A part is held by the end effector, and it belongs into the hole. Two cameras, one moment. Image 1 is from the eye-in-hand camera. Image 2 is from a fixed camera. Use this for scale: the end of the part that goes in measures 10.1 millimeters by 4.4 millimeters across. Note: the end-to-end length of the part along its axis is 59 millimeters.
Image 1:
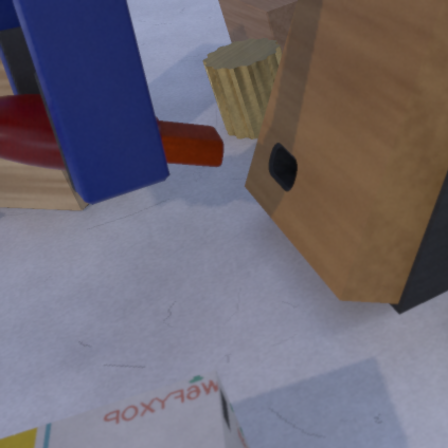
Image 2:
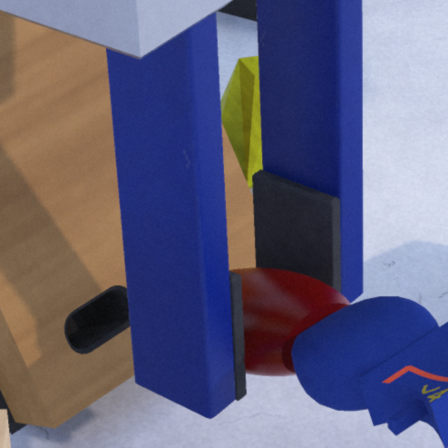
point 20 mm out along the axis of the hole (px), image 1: [165, 147]
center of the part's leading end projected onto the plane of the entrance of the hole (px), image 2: [111, 290]
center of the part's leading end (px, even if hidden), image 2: [169, 292]
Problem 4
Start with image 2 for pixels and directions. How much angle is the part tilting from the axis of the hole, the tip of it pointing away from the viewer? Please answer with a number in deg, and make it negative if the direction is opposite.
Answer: 1
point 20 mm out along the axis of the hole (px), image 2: [187, 324]
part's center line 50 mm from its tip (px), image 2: [430, 371]
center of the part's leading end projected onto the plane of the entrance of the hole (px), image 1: [294, 159]
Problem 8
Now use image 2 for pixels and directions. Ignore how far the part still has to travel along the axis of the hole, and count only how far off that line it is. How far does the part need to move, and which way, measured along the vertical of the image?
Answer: 4 mm toward the bottom
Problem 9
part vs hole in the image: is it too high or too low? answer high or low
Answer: high
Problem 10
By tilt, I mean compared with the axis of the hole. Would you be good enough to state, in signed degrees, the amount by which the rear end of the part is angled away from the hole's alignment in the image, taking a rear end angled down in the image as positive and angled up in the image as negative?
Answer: +9°
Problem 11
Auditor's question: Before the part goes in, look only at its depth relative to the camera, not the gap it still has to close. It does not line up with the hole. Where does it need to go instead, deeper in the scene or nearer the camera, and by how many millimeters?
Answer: Nearer the camera, 2 mm
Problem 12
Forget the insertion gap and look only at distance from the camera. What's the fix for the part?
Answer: Move it toward the camera.
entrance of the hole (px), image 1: [282, 166]
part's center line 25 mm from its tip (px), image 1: [38, 130]
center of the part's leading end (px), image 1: [216, 146]
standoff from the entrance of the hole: 13 mm
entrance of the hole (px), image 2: [100, 319]
